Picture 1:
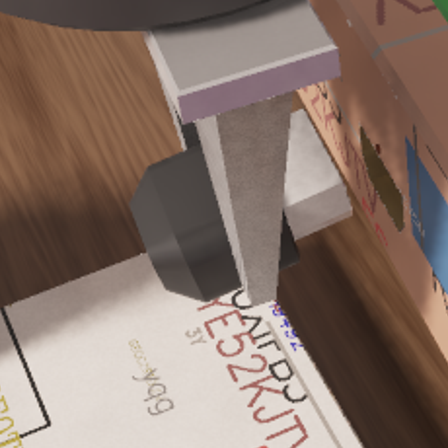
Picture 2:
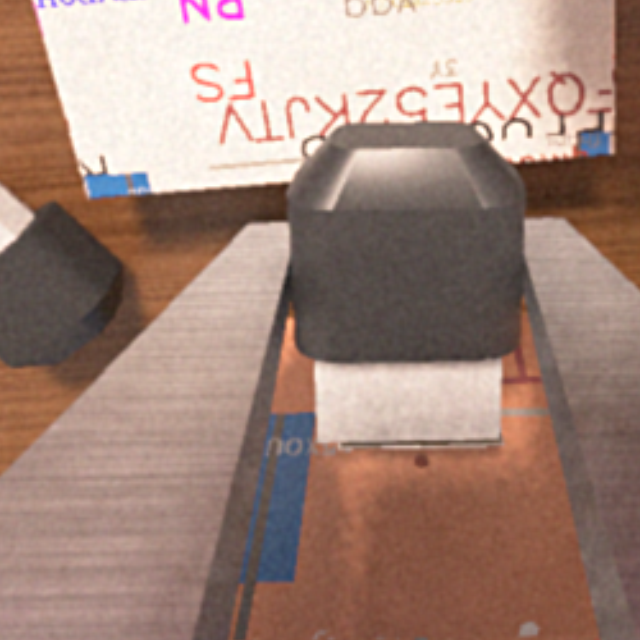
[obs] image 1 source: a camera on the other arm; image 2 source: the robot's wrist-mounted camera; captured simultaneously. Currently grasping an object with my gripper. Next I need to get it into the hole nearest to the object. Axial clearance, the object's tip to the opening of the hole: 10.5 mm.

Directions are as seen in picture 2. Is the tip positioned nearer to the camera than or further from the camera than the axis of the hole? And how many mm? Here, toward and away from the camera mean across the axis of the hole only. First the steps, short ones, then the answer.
Picture 2: tip at (407, 409), hole at (419, 410)
Picture 1: tip at (331, 166), hole at (382, 182)
Let g be the gap along the axis, d the offset away from picture 2's camera, and s the offset to the right in picture 2
s ≈ -1.7 mm
In picture 2 it looks 0.1 mm out along the axis: 0.71 g + 0.71 d + 0.01 s = 0.1
In picture 1 it looks 8.4 mm out along the axis: 0.98 g + 0.16 d + 0.15 s = 8.4
Solving: g = 10.5 mm, d = -10.4 mm
=> 10.4 mm nearer
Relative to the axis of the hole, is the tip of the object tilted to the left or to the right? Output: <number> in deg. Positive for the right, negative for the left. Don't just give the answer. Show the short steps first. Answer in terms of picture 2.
Tip at (407, 409)
30 mm back along its center line: (406, 198)
If it were straight, that would be at (403, 215)
The difference has a component of 2.3 px to the right
At about 8.21 px/mm, that's 2.3 / 8.21 = 0.3 mm
Its rear end leans asin(0.3 / 30) = 1° that way, so its tip points to the left
=> -1
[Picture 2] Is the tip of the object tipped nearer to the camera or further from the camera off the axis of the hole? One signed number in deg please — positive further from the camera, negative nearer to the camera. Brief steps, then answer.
Tip at (407, 409)
30 mm back along its center line: (406, 198)
If it were straight, that would be at (403, 215)
The difference has a component of 19.3 px further from the camera
At about 4.27 px/mm, that's 19.3 / 4.27 = 4.5 mm
Its rear end leans asin(4.5 / 30) = 9° that way, so its tip points nearer to the camera
=> -9
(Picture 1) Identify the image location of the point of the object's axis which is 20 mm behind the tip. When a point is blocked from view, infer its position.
(235, 208)
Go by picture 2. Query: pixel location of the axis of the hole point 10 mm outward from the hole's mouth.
(419, 357)
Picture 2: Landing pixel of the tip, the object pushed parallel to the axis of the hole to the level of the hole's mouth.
(408, 468)
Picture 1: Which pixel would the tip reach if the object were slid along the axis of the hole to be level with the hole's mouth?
(382, 150)
